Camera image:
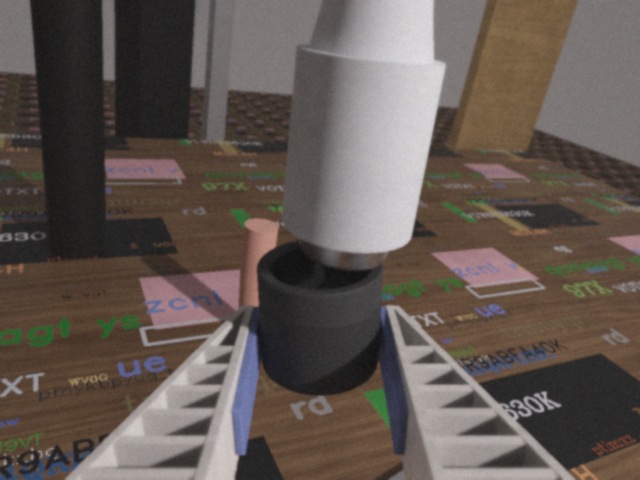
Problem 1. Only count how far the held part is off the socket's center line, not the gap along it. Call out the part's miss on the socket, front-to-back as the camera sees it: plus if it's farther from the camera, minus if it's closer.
-1 mm

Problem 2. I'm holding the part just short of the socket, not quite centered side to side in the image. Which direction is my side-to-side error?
Rightward.

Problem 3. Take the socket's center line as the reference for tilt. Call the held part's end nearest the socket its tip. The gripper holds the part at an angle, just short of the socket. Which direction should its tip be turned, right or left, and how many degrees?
Right, 6 degrees

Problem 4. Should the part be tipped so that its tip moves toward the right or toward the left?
Its tip should move toward the right.
